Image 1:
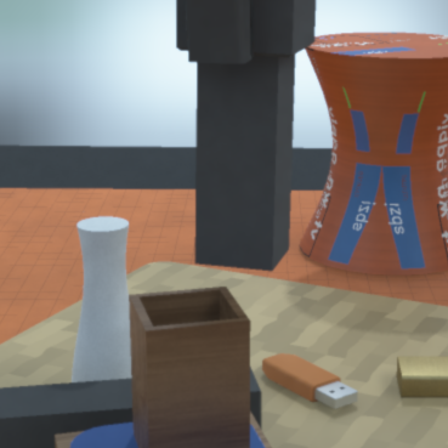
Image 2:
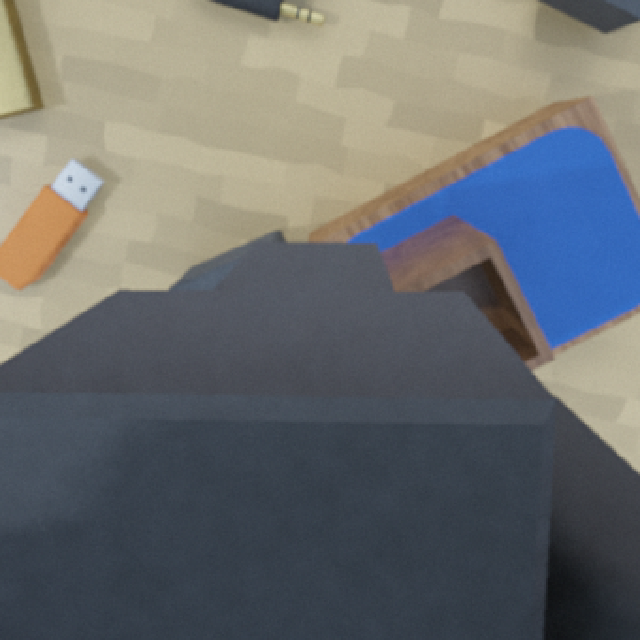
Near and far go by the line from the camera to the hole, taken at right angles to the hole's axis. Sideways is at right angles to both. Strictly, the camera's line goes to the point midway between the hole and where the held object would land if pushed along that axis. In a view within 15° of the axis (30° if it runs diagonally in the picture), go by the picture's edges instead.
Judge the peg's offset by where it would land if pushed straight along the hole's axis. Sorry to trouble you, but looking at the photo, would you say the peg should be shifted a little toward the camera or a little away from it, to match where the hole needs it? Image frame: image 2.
away

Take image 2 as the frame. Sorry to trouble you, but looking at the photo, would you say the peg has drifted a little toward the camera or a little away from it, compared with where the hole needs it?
toward

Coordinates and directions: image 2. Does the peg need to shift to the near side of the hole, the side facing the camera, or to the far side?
far

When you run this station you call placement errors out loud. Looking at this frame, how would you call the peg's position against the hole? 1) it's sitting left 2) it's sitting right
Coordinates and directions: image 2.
1

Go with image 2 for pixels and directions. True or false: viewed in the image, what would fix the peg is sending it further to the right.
True

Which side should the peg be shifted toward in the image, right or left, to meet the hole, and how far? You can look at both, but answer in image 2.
Right, 26.3 mm

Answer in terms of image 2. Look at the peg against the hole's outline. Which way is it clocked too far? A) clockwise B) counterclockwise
A
